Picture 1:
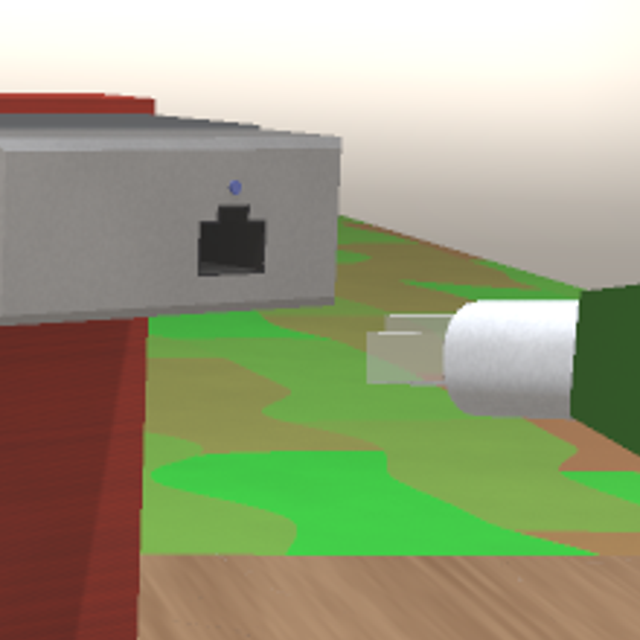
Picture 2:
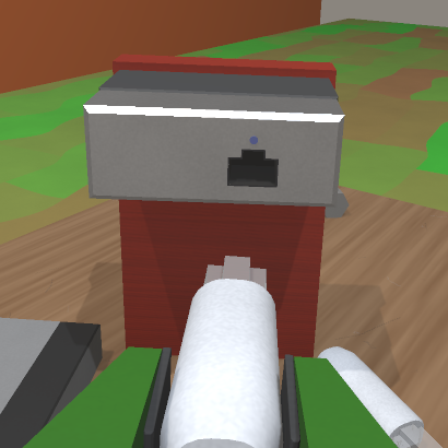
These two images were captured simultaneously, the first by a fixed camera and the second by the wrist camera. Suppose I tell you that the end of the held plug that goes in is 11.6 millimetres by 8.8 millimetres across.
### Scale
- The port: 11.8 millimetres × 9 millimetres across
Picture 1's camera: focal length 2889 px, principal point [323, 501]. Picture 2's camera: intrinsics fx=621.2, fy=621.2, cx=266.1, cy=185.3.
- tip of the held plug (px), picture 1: [397, 357]
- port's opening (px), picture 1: [232, 247]
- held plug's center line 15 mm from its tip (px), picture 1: [481, 358]
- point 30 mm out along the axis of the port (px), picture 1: [384, 269]
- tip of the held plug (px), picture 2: [235, 281]
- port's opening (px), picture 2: [252, 172]
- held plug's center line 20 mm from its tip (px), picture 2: [231, 328]
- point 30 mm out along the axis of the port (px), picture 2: [250, 221]
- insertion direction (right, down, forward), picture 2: [-0.01, -0.36, 0.93]
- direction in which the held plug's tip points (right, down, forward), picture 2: [-0.01, -0.25, 0.97]
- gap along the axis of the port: 35.6 mm
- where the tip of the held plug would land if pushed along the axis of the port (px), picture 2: [241, 211]
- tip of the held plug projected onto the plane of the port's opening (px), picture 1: [215, 325]

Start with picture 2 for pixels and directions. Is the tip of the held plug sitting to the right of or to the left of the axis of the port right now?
left

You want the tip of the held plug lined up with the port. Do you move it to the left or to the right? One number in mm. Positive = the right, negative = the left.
2.2

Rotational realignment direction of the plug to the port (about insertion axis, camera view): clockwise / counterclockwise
counterclockwise

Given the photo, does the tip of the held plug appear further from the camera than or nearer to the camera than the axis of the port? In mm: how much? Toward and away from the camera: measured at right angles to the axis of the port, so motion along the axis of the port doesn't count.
10.8 mm further

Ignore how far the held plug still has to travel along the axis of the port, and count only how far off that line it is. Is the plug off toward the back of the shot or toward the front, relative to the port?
Toward the back

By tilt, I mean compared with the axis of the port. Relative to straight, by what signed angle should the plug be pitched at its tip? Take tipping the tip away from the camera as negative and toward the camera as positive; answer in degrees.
+6°

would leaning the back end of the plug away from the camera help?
yes
